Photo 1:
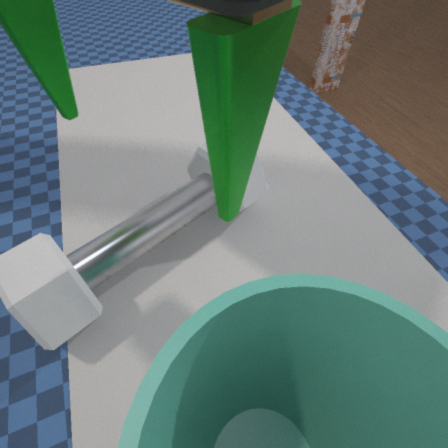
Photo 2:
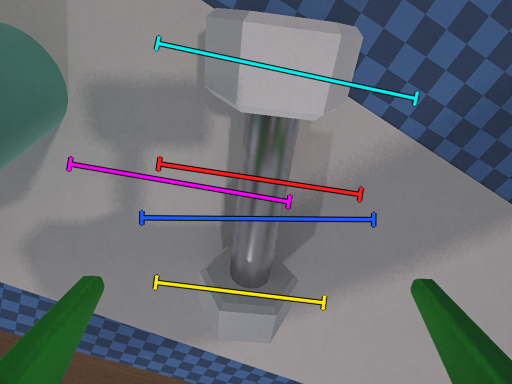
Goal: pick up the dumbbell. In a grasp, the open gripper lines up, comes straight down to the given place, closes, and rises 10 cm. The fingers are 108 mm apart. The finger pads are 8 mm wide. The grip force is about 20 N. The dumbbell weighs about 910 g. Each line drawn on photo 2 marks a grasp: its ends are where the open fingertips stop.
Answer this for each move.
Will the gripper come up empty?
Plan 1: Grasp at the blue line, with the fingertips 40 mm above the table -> Yes.
